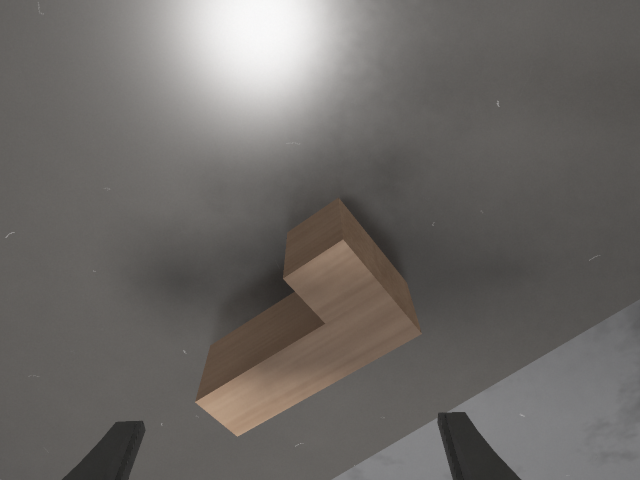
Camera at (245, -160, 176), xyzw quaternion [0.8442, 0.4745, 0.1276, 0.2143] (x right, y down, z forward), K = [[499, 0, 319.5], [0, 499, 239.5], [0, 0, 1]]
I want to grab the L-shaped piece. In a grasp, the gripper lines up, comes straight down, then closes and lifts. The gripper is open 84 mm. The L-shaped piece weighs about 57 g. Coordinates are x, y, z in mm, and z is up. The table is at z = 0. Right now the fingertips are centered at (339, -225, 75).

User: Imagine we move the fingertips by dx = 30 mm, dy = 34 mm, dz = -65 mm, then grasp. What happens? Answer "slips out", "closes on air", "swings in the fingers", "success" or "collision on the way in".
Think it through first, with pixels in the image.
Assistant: Open fingertips: (303, 308) and (508, 303)
Their height above the table: 10 mm
Way in: a finger hits the L-shaped piece at (299, 349).
Answer: collision on the way in

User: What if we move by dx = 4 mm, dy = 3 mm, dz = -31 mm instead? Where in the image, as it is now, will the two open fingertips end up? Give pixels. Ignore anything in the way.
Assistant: (186, 356) and (431, 349)

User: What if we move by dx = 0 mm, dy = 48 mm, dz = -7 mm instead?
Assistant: (286, 340) and (591, 332)
